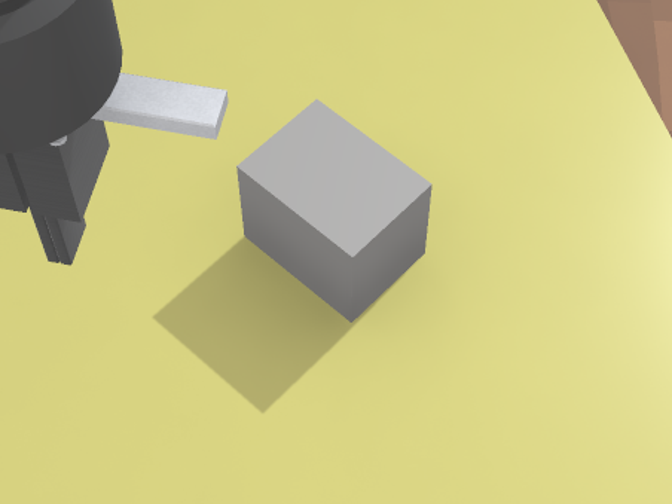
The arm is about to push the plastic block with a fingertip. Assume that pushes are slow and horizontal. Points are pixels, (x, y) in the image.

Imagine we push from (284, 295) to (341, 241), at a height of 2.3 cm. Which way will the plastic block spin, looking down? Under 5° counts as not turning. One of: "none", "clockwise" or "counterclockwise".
counterclockwise
